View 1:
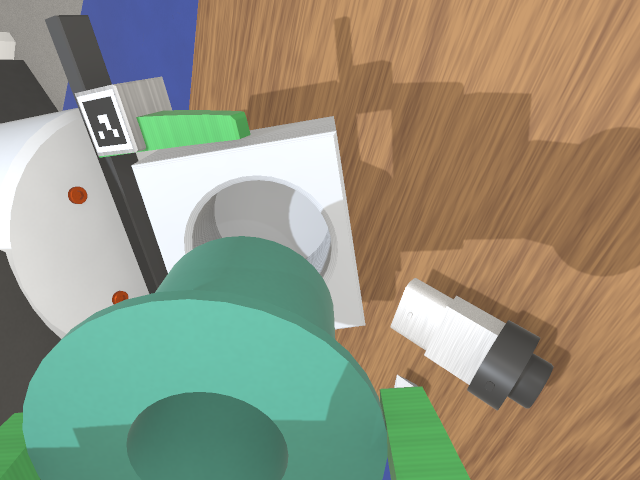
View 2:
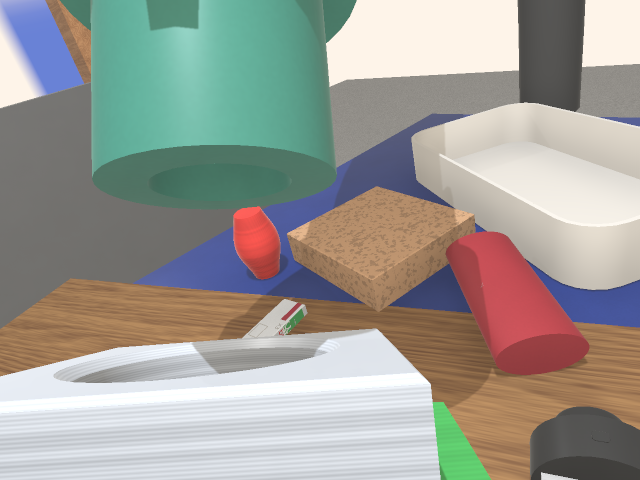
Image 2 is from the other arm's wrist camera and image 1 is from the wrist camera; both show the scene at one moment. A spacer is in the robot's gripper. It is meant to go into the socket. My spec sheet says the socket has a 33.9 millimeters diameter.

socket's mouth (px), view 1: x=261, y=250
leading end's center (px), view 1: x=247, y=316
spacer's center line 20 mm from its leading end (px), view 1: x=226, y=389
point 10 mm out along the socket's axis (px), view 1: x=255, y=269
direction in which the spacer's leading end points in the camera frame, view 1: [0.00, -0.39, 0.92]
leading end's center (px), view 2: x=222, y=185
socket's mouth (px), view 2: x=208, y=354
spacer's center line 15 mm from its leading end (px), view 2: x=217, y=87
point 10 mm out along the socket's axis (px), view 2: x=205, y=282
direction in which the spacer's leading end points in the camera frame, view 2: [0.08, 0.99, -0.13]
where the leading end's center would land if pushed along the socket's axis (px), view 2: x=230, y=352
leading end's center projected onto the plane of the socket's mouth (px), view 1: x=263, y=262

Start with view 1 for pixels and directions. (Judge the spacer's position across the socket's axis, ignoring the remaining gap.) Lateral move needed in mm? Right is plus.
-1.2 mm

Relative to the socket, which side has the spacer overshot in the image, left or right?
Right

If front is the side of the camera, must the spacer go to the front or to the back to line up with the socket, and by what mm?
To the front, 2.9 mm.

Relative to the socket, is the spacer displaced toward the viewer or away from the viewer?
Away from the viewer
